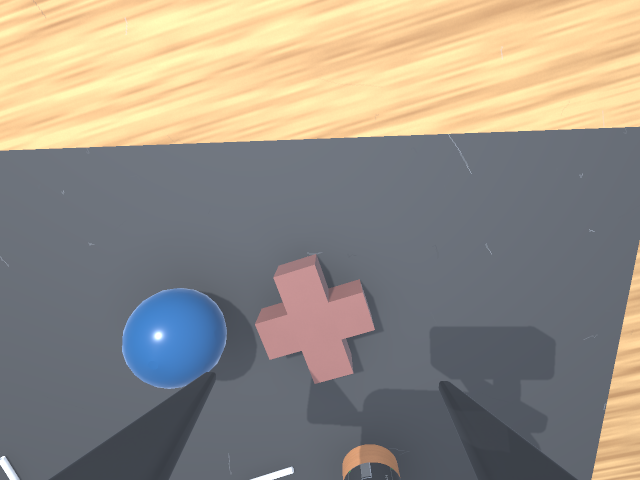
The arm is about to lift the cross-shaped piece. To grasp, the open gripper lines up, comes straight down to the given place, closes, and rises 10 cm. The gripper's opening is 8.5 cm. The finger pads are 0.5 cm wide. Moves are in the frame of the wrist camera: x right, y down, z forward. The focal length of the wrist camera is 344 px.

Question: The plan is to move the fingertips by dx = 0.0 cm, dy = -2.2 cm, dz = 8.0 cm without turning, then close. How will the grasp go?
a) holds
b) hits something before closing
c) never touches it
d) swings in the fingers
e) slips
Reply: a

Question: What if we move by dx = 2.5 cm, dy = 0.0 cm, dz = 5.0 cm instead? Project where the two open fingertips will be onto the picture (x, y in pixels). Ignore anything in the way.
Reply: [290, 339] and [453, 345]

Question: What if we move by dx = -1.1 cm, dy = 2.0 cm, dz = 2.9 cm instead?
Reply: [211, 394] and [393, 401]

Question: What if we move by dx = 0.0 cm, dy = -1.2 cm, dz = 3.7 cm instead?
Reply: [238, 323] and [412, 329]
